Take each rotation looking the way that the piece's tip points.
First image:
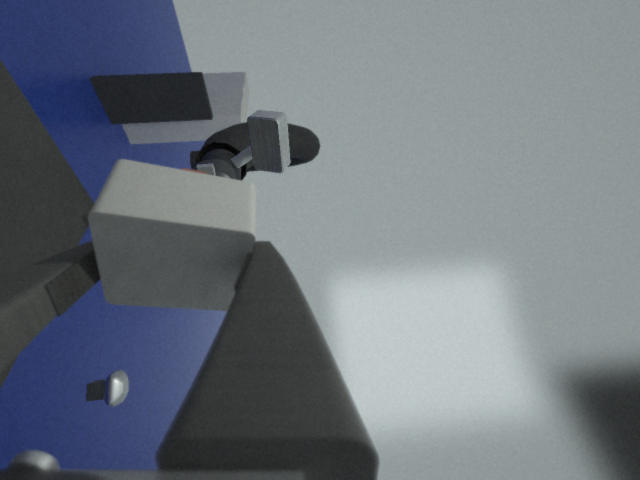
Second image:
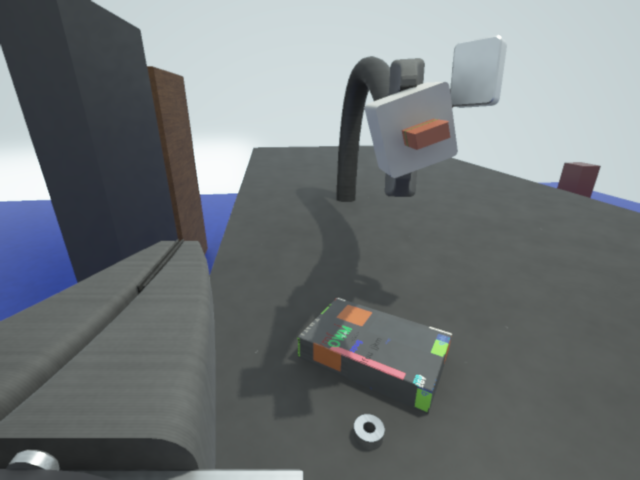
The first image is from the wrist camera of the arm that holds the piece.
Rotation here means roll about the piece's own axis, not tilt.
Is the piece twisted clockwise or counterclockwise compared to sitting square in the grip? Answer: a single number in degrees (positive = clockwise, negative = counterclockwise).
19

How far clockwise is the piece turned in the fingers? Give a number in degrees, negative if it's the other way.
19
